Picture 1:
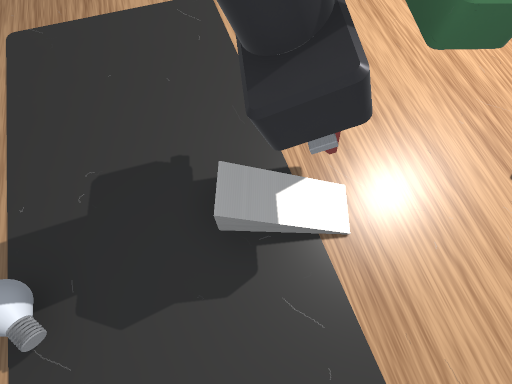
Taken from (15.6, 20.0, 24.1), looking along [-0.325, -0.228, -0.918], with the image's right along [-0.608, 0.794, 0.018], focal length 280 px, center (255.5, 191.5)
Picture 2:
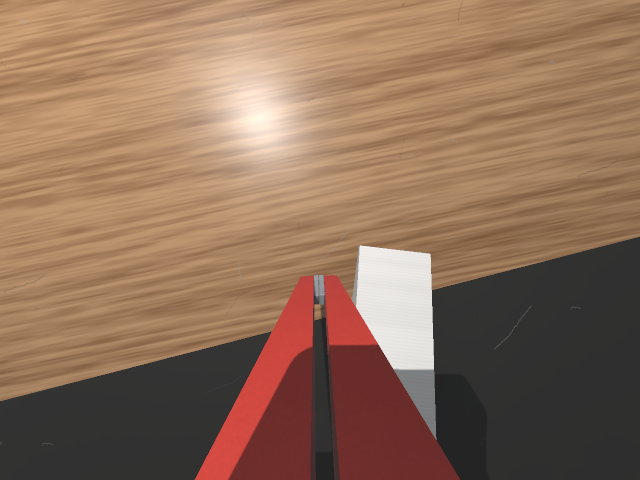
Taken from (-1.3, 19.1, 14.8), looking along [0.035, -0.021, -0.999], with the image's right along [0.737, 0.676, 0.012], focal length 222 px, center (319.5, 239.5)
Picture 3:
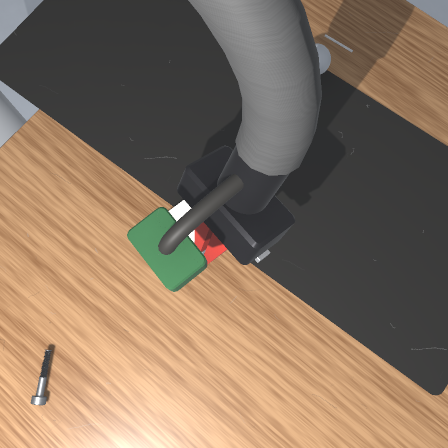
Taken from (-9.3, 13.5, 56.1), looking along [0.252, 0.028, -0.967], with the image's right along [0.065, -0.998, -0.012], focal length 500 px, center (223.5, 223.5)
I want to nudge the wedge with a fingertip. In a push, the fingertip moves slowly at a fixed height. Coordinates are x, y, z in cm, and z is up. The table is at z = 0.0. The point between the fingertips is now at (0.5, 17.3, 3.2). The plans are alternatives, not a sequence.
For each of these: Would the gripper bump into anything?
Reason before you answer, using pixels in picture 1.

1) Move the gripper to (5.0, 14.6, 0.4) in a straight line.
Path of the gripper's tip: (330, 145) to (274, 178)
Height above the table: 3.2 cm to 0.4 cm
After 3.7 cm, a finger hits the wedge at (288, 174).
Answer: Yes.

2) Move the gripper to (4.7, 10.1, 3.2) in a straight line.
Path of the gripper's tip: (330, 145) to (237, 134)
Height above the table: 3.2 cm to 3.2 cm
Nothing is in the way.
Answer: No.

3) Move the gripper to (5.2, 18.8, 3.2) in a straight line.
Path of the gripper's tip: (330, 145) to (316, 194)
Height above the table: 3.2 cm to 3.2 cm
Nothing is in the way.
Answer: No.

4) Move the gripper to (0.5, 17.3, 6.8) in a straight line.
Path of the gripper's tip: (330, 145) to (343, 118)
Height above the table: 3.2 cm to 6.8 cm
Nothing is in the way.
Answer: No.
